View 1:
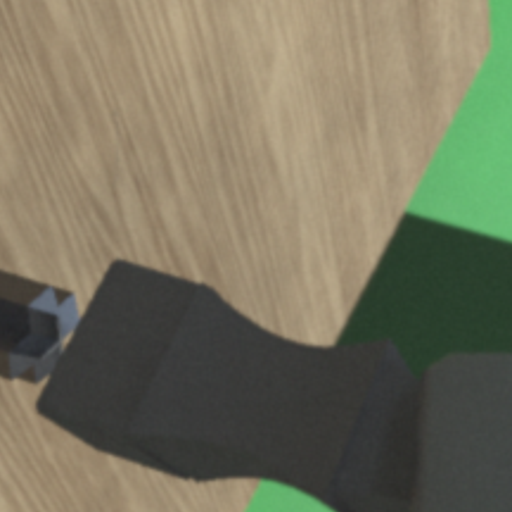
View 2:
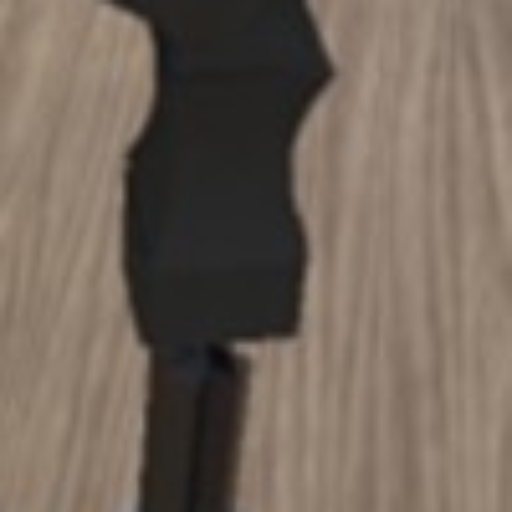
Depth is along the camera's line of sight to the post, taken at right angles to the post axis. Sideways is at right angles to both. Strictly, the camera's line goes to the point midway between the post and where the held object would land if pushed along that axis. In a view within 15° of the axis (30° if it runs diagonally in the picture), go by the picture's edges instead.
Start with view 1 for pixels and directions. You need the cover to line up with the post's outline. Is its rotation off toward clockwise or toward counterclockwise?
It's off toward counterclockwise.
